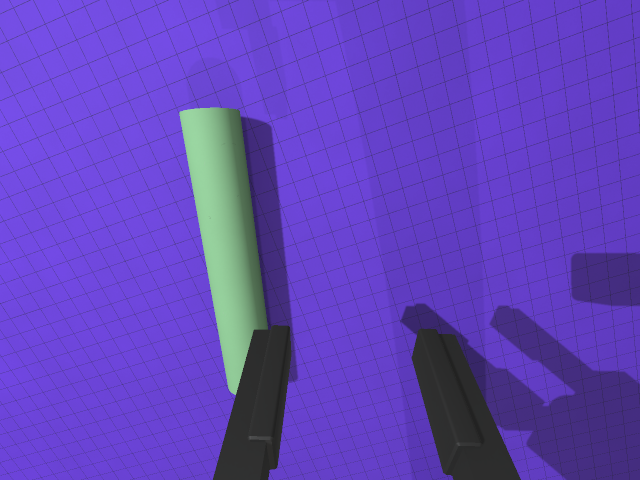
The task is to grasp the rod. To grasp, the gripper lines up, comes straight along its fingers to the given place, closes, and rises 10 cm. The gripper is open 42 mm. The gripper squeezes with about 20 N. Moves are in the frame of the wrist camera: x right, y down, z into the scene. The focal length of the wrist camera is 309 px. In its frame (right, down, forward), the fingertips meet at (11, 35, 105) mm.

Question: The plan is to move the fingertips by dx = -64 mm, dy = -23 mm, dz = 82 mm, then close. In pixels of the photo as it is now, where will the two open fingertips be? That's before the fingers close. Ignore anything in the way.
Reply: (197, 258) and (266, 259)

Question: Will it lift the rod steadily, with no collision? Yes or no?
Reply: Yes

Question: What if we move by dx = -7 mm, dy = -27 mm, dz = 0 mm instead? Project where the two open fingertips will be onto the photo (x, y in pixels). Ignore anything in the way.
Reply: (270, 261) and (393, 264)

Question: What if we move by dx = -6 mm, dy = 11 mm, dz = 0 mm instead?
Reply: (272, 371) and (395, 374)

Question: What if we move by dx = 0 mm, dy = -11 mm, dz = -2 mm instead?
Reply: (290, 309) and (416, 312)

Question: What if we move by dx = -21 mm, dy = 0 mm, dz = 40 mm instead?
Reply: (255, 313) and (344, 315)

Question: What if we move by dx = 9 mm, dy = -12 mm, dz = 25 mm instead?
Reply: (317, 293) and (417, 295)

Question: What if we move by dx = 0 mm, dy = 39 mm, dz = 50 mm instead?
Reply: (300, 385) and (383, 387)

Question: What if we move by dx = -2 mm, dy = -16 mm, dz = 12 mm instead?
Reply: (288, 288) and (399, 291)
